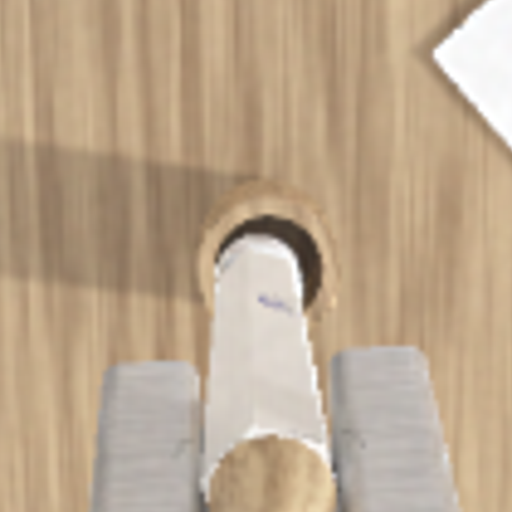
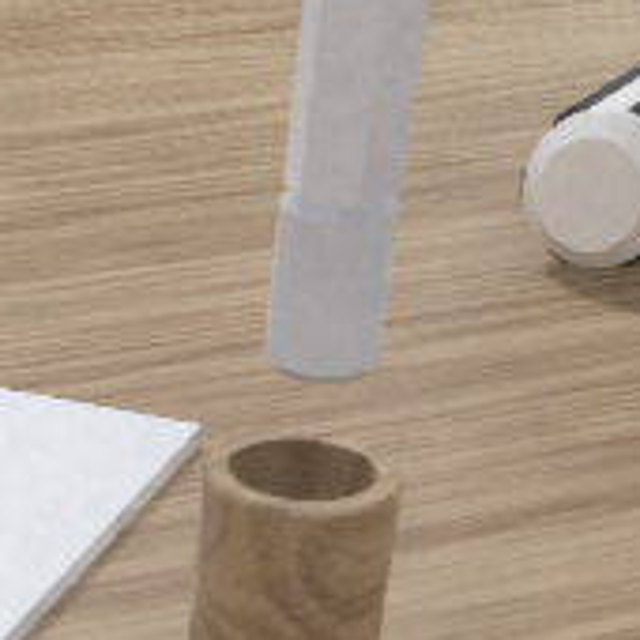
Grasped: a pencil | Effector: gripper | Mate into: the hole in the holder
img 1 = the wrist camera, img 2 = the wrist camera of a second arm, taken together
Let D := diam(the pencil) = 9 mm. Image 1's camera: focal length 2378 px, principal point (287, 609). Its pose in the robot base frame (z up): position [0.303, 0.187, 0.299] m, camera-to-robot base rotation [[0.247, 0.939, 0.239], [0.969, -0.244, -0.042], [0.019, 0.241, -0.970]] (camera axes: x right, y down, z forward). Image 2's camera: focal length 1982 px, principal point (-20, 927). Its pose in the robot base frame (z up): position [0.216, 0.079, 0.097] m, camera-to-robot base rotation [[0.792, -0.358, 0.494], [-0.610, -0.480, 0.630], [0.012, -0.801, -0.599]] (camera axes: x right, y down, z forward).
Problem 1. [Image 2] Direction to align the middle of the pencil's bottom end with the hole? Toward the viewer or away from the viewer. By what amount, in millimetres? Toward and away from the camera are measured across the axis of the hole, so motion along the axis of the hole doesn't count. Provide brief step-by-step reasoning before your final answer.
Leading end at (319, 367), hole at (302, 469)
Gap along the axis ≈ 9.1 mm
Pushed straight in, it lands at (307, 475)
Its miss has a component of 6.2 px toward the viewer
Scale that way ≈ 4.99 px/mm
Offset = 6.2 / 4.99 = 1.2 mm
So: away, 1.2 mm

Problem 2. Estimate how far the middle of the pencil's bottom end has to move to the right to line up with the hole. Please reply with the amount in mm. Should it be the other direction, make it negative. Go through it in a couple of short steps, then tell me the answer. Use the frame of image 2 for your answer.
Leading end at (319, 367), hole at (302, 469)
Gap along the axis ≈ 9.1 mm
Pushed straight in, it lands at (307, 475)
Its miss has a component of 5.5 px to the right
Scale that way ≈ 12.33 px/mm
Offset = 5.5 / 12.33 = 0.4 mm
So: -0.4
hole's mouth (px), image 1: (268, 270)
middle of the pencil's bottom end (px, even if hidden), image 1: (257, 276)
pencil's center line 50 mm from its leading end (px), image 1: (261, 338)
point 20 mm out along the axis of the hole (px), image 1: (270, 290)
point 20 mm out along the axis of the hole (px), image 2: (331, 222)
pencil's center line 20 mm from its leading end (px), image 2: (352, 101)
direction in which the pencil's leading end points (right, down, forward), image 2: [-0.02, 0.80, 0.60]
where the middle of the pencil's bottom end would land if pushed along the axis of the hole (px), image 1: (257, 267)
